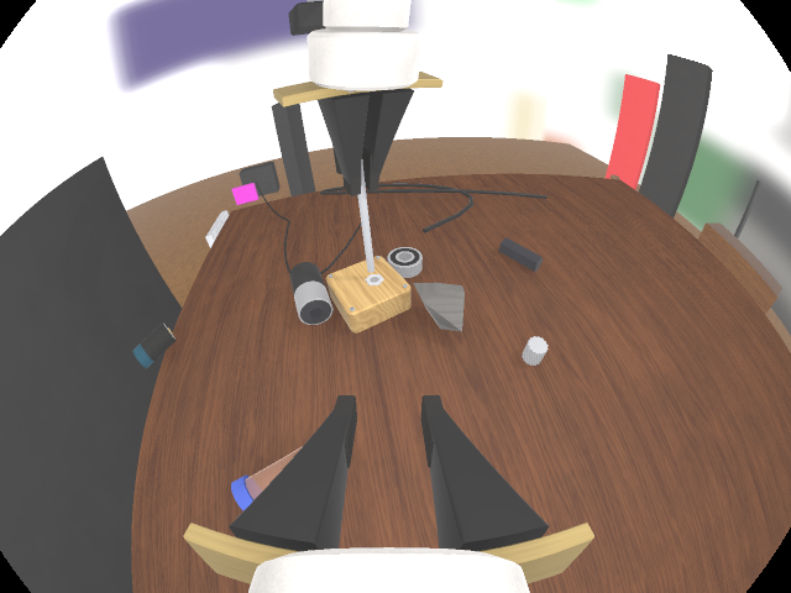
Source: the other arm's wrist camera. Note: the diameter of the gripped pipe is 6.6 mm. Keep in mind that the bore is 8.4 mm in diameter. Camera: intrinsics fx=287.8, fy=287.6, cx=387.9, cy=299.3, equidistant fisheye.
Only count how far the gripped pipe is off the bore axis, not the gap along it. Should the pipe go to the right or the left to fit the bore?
It should go to the right.

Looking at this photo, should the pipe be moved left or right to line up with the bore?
It should be moved right.
